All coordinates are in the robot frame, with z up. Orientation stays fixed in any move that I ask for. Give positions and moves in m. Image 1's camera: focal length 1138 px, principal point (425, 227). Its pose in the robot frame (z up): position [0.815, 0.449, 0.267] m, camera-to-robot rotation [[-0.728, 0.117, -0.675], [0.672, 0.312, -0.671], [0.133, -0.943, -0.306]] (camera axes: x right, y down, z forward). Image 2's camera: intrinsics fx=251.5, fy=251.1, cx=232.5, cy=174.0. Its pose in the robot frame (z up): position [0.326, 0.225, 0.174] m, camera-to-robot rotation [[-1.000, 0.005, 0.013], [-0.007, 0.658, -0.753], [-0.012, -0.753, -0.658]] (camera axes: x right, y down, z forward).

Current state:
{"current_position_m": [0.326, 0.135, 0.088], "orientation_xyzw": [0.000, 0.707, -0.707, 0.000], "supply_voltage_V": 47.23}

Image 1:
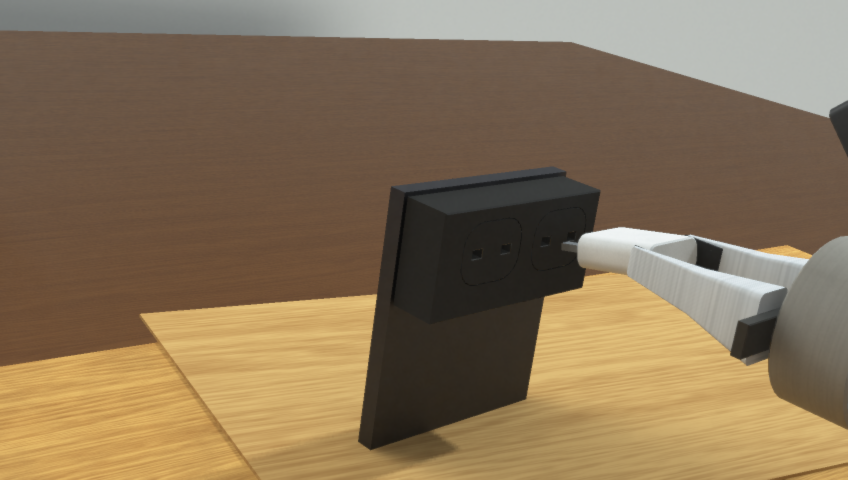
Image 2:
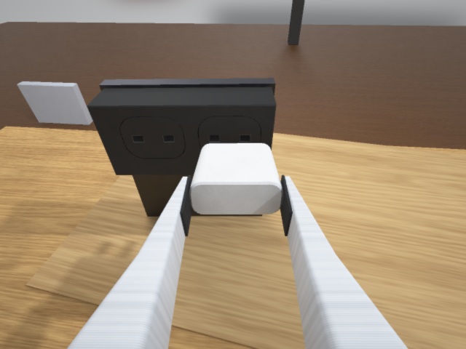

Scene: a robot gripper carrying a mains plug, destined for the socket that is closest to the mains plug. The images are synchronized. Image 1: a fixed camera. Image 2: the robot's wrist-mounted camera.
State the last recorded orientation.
[0.000, 0.707, -0.707, 0.000]
